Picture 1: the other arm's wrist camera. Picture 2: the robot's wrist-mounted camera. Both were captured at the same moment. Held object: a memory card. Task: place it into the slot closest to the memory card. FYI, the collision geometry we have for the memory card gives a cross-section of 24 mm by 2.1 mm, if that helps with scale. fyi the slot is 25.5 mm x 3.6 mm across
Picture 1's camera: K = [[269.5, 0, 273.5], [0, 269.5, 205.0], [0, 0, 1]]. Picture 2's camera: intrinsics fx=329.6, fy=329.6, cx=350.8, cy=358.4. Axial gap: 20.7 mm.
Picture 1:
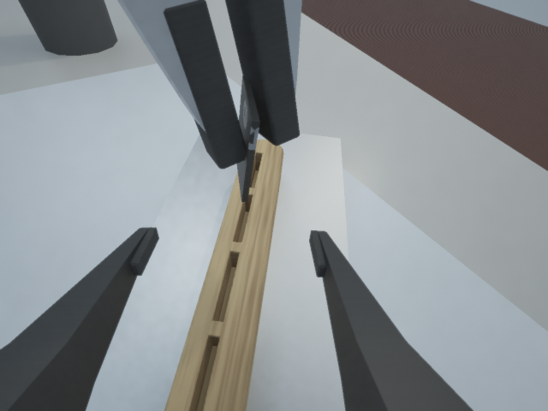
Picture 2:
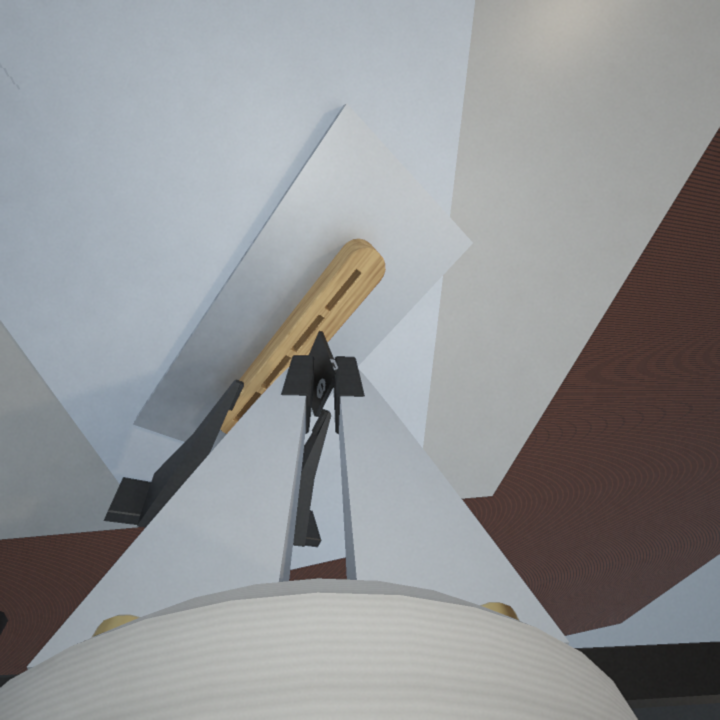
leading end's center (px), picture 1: (241, 177)
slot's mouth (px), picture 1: (243, 216)
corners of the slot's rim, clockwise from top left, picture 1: (245, 193), (252, 194), (241, 242), (232, 241)
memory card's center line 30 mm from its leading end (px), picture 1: (249, 102)
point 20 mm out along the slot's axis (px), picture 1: (242, 182)
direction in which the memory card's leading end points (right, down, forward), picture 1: [-0.17, 0.64, 0.75]
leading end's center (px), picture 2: (311, 351)
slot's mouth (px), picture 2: (307, 334)
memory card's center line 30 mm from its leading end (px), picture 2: (325, 392)
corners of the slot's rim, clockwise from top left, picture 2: (319, 314), (324, 318), (296, 352), (290, 349)
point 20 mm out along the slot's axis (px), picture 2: (310, 354)
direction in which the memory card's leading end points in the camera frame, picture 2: [-0.28, -0.59, 0.76]
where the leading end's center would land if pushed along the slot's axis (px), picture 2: (308, 330)
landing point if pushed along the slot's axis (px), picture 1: (242, 212)
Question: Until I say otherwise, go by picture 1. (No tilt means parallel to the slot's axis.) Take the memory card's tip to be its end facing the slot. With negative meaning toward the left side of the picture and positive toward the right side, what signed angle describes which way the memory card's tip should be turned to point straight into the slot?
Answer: +6°
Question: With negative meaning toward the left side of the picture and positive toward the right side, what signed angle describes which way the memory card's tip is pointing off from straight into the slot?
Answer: -6°
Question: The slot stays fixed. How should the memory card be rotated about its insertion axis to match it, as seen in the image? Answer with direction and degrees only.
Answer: clockwise 17 degrees
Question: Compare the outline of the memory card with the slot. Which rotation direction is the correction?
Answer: Clockwise
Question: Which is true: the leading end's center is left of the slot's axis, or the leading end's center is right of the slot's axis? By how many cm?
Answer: left, 0.03 cm
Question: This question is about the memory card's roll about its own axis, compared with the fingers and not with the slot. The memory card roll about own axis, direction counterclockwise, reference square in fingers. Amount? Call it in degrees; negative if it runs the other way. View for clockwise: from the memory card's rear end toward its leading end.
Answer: -20
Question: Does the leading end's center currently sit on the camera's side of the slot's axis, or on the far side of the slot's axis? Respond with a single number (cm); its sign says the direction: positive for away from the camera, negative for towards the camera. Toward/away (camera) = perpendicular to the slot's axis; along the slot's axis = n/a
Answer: 0.20
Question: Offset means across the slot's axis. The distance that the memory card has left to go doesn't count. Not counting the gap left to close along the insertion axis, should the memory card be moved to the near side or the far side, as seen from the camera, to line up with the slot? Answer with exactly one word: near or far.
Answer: near
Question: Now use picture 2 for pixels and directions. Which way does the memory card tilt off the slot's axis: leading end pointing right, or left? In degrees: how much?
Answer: left, 5°
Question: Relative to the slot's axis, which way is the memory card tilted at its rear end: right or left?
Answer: right
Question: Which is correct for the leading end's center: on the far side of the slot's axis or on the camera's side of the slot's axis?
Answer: camera's side
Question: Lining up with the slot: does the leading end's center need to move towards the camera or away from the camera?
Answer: away
